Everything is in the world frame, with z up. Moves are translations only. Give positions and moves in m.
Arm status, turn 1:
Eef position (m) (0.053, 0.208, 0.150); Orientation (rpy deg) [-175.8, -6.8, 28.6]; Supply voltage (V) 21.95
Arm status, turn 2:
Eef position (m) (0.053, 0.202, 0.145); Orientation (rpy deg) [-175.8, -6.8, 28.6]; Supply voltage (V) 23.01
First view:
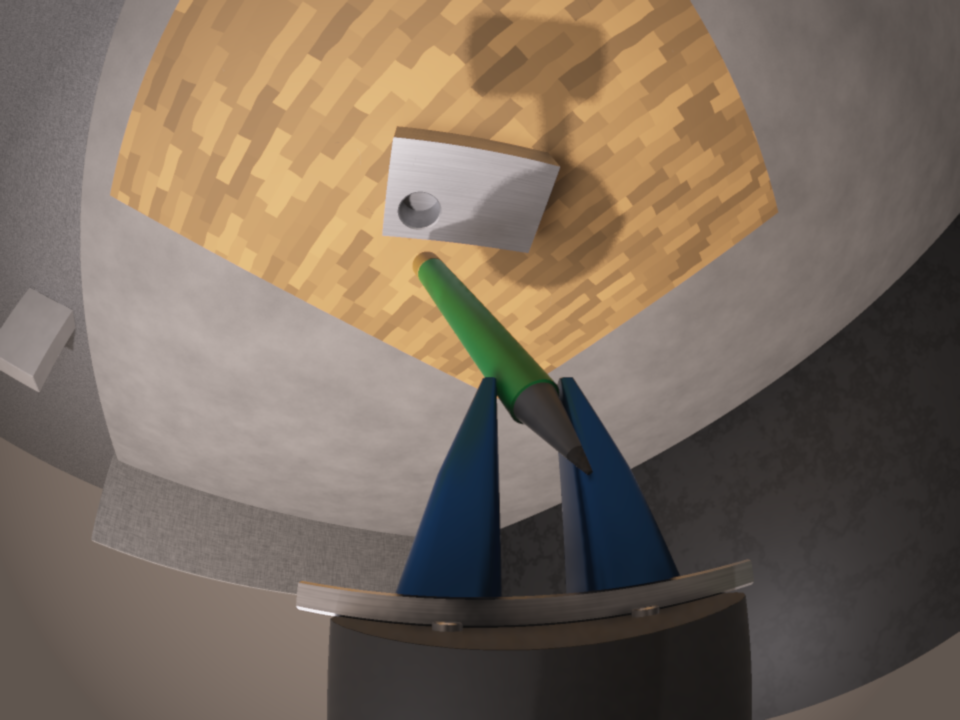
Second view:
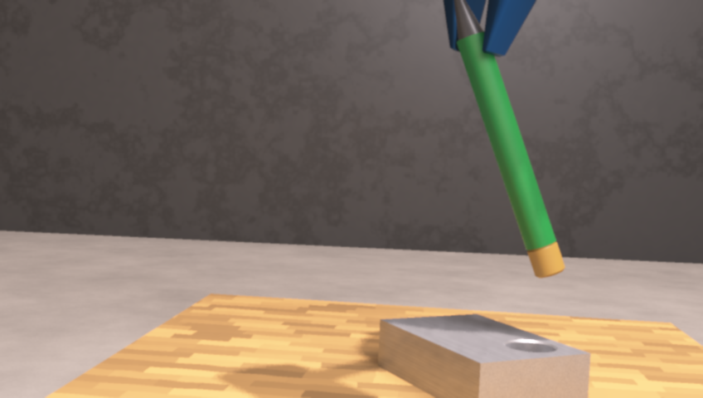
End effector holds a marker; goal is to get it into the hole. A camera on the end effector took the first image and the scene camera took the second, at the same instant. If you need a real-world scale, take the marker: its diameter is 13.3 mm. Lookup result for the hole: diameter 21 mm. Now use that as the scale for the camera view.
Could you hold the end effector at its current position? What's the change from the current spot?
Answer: (0.000, 0.000, 0.000)
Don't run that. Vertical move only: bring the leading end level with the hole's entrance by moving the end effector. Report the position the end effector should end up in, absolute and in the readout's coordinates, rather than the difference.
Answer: (0.053, 0.202, 0.115)
